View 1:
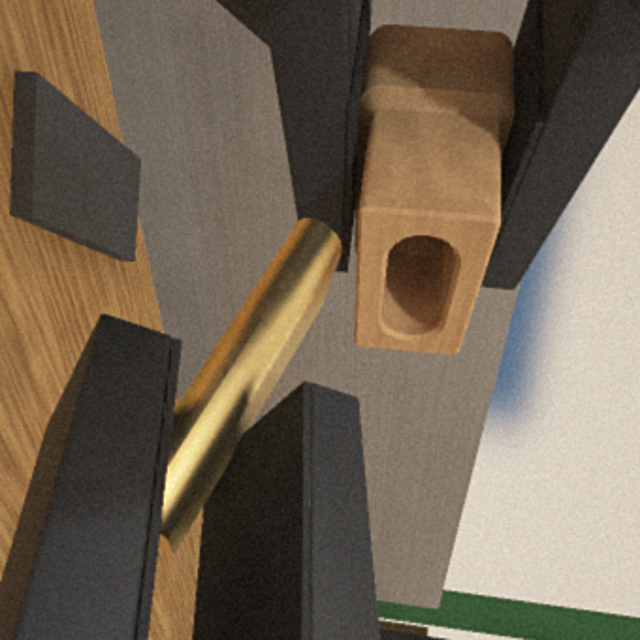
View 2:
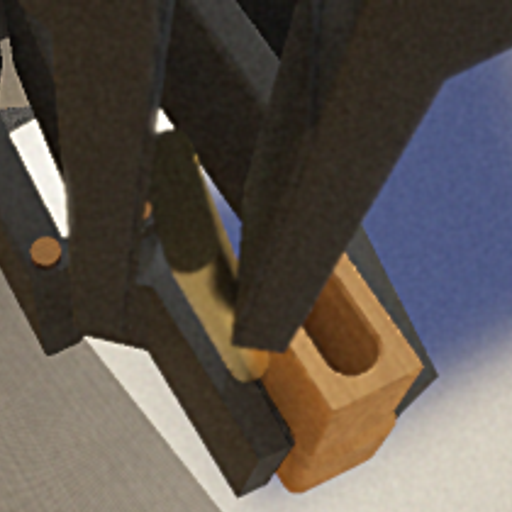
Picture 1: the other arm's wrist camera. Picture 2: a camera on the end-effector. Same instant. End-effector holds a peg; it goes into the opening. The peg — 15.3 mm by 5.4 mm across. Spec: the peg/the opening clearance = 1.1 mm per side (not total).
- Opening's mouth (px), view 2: (332, 320)
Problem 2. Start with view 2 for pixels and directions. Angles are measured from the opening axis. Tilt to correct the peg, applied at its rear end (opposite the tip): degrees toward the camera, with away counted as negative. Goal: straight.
-14°
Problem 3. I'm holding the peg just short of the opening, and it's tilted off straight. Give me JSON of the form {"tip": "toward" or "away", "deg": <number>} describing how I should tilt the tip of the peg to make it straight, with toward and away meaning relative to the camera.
{"tip": "toward", "deg": 14}
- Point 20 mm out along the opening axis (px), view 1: (404, 448)
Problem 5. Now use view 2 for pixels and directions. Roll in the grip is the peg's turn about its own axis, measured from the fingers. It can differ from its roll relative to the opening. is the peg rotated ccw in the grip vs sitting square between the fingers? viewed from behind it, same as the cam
yes
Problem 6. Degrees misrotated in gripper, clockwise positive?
-23°
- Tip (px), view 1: (310, 268)
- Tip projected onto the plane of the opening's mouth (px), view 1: (311, 258)
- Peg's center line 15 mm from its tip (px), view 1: (243, 375)
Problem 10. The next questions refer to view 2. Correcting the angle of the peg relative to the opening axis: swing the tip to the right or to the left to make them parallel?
Left
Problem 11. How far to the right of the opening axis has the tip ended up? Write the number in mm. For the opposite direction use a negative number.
-11.7
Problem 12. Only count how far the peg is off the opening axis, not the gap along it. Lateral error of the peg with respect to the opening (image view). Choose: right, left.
Left
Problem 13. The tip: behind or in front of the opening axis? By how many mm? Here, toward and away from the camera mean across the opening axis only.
5.4 mm in front
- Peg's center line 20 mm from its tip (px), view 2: (207, 262)
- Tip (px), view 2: (238, 328)
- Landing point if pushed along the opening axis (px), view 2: (237, 334)
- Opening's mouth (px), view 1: (415, 294)
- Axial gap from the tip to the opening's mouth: 1.5 mm
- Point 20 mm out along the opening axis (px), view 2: (373, 219)
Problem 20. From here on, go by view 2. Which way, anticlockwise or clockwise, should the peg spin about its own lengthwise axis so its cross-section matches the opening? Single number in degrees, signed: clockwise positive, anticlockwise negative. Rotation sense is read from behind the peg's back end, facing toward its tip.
-14
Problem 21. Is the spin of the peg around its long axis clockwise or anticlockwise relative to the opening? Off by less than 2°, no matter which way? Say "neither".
Clockwise
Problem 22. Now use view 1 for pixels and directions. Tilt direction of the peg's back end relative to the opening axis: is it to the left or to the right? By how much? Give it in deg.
19° left
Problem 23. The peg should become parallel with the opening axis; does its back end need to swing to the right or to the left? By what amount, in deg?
19° right
